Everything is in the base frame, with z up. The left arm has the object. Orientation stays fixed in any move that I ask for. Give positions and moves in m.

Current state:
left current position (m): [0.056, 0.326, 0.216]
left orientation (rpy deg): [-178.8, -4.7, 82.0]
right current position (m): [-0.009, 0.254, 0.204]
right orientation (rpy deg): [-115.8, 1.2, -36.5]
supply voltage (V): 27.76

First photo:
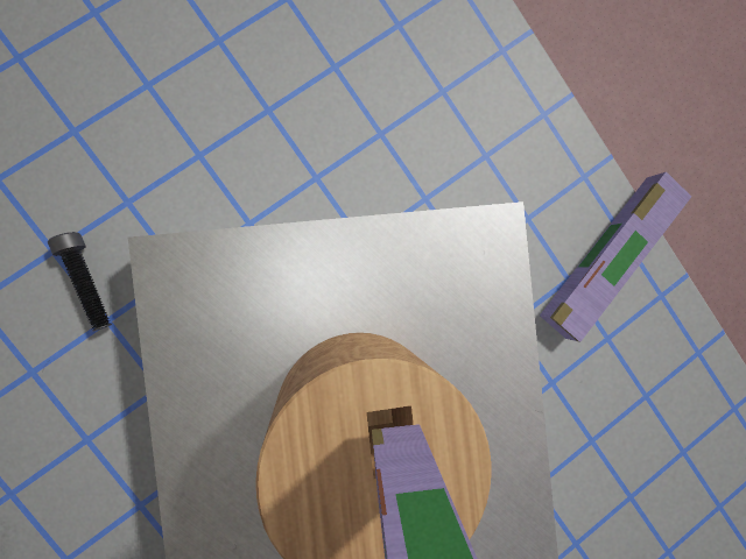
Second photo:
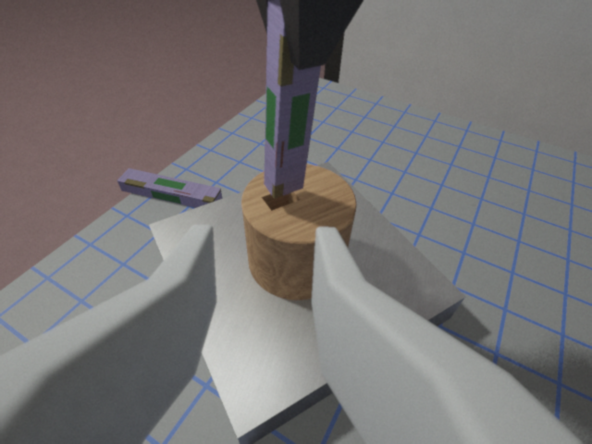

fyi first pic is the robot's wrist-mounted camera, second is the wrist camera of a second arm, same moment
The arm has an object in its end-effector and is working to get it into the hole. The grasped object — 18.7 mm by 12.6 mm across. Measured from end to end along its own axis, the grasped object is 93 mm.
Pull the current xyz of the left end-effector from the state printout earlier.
[0.056, 0.326, 0.216]
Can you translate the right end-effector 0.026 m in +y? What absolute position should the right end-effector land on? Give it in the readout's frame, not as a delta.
[-0.009, 0.280, 0.204]
